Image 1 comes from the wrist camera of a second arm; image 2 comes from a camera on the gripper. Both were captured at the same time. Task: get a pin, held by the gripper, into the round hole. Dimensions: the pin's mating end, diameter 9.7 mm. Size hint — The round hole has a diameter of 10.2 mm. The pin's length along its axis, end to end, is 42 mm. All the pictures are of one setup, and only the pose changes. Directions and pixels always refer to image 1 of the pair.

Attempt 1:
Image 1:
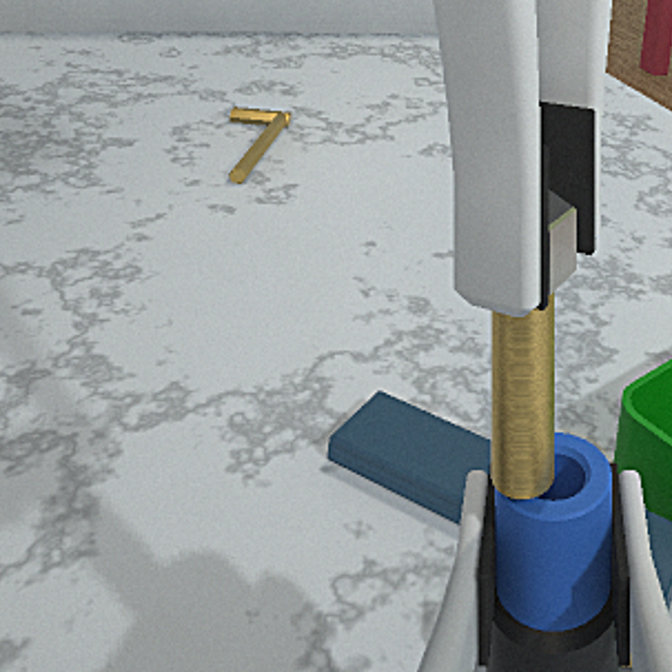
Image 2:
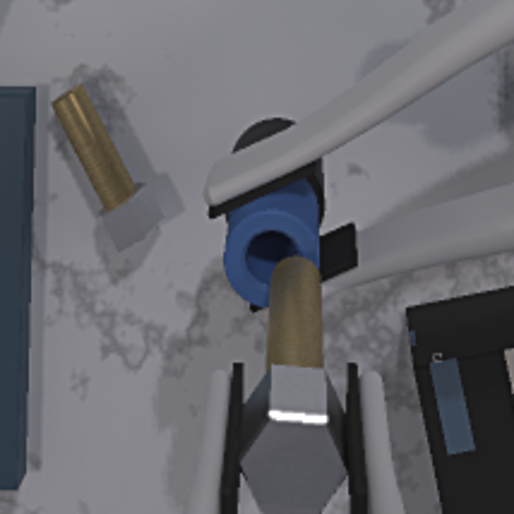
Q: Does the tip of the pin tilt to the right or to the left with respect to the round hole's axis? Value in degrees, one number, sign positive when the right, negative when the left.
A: 0
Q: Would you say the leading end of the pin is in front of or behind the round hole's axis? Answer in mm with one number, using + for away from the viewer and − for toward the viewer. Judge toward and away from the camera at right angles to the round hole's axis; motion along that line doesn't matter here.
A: -2.8
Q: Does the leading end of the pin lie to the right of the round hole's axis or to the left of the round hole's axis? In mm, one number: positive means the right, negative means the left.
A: -4.8
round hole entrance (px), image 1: (553, 471)

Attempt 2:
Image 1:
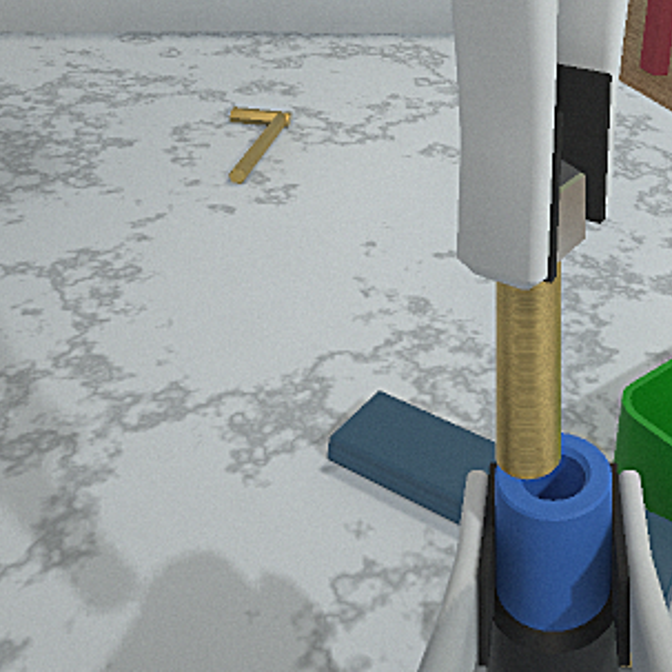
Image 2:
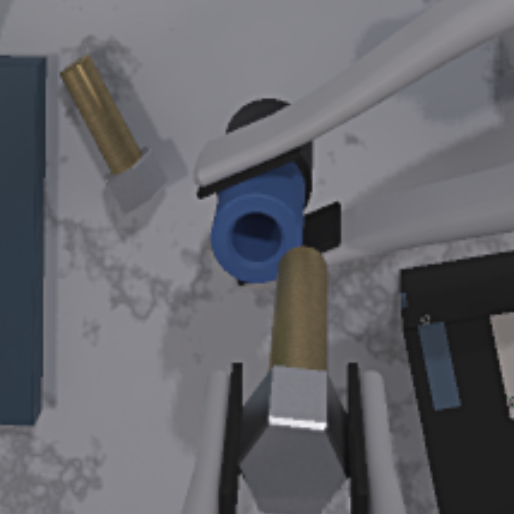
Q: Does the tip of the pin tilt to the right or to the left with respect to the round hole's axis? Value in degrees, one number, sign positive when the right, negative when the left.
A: 0
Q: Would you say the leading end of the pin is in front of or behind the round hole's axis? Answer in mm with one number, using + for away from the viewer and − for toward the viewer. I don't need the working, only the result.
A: -8.8
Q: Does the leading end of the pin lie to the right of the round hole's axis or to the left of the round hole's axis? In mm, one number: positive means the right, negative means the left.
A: -3.8
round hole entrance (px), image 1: (553, 471)

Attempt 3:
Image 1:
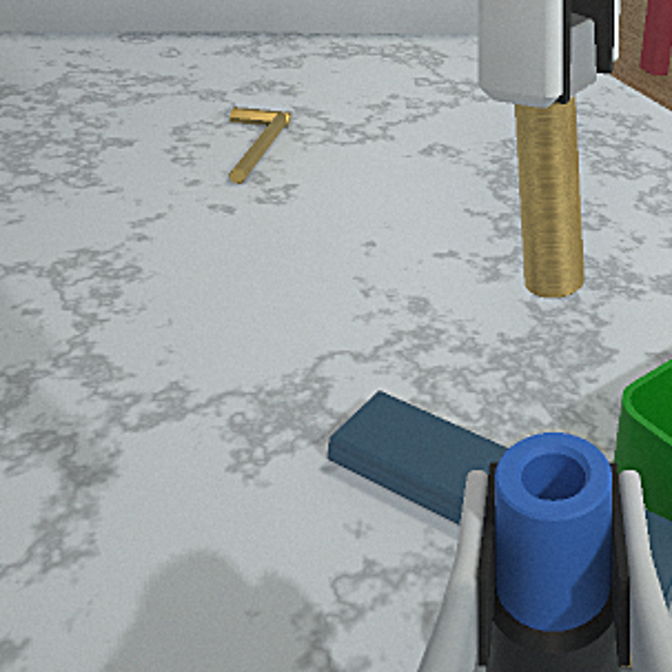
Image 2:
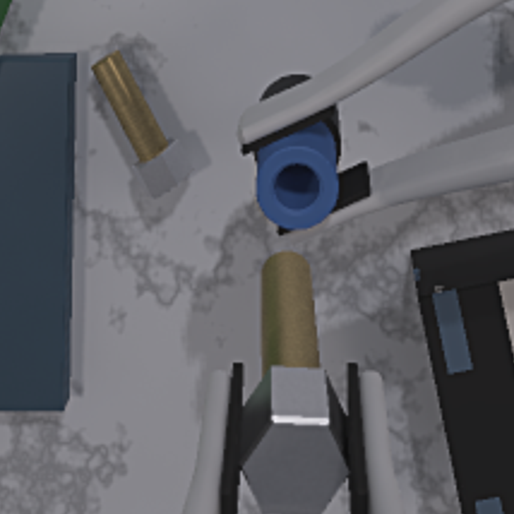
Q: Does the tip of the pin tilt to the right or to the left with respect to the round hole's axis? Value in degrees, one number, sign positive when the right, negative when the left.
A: 3
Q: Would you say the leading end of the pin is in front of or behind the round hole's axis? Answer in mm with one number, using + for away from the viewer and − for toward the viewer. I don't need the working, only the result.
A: 2.1
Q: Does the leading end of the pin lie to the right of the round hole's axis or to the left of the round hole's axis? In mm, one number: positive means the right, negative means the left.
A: 0.2
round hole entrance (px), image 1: (553, 471)
